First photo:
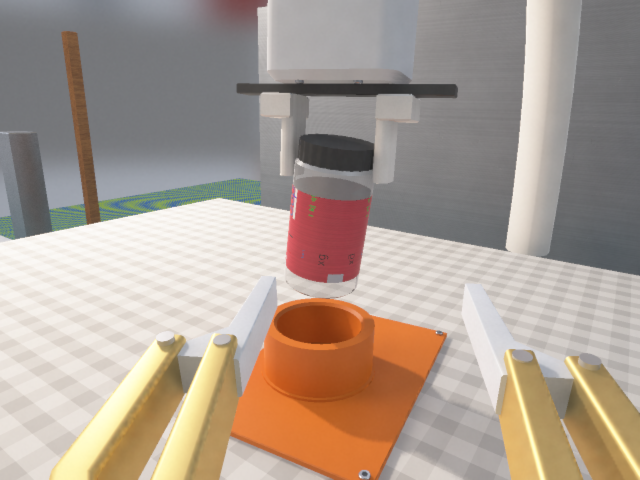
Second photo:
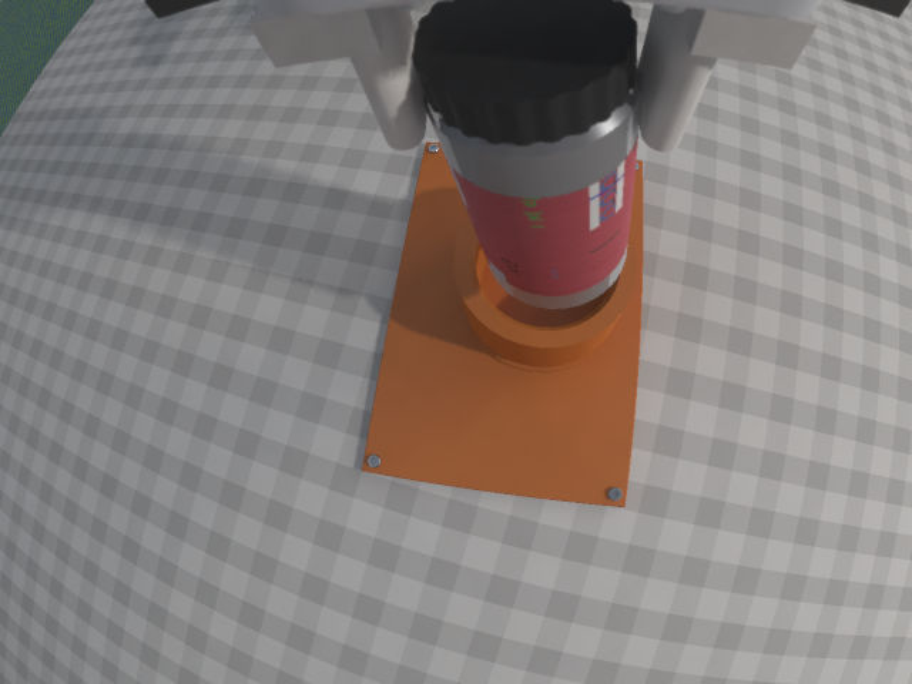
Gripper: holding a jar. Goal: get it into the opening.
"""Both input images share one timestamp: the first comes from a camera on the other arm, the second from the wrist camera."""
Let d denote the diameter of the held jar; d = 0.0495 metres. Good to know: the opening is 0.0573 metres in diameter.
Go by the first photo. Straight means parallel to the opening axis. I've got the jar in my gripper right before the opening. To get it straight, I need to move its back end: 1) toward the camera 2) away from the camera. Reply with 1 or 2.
2

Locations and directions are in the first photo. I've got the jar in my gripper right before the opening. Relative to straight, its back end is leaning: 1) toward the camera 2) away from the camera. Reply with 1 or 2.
1

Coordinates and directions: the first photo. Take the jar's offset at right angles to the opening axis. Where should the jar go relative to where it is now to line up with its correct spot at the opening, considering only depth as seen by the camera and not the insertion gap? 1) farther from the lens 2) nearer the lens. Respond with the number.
2

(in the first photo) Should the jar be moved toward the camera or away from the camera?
toward the camera

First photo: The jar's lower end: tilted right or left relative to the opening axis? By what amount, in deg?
5° left

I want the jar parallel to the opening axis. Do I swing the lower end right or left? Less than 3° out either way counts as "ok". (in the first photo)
Right
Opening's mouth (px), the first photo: (319, 320)
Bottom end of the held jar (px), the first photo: (320, 281)
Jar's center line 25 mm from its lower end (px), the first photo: (324, 247)
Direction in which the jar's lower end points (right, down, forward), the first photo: [-0.12, 0.92, 0.38]
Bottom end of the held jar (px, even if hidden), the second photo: (556, 246)
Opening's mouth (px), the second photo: (545, 257)
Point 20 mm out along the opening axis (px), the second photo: (548, 235)
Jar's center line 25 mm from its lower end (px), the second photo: (551, 206)
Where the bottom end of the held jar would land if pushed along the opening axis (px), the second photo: (552, 274)
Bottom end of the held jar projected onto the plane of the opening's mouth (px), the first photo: (319, 315)
